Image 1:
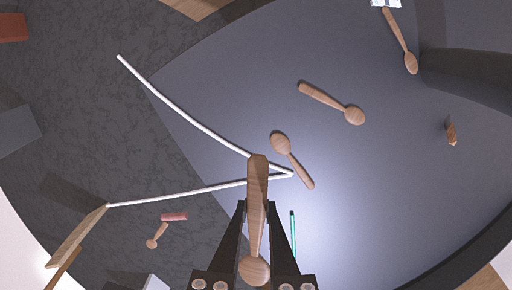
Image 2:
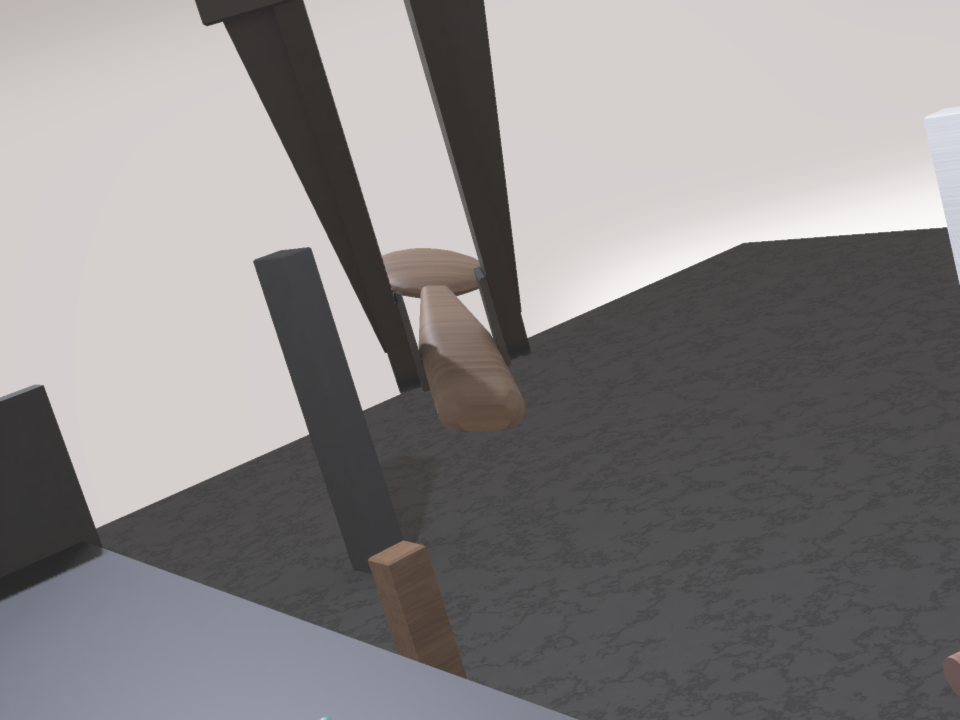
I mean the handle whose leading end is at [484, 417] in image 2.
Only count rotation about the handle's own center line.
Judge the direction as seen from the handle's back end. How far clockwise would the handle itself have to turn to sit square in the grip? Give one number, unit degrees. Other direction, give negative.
16

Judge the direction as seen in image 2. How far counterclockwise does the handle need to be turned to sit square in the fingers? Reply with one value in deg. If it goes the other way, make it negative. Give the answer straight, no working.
16

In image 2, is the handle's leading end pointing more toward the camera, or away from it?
toward

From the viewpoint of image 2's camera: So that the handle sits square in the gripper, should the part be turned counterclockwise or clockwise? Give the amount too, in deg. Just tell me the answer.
16 deg counterclockwise

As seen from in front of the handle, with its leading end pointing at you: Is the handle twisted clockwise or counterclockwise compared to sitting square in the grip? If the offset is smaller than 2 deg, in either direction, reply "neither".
clockwise
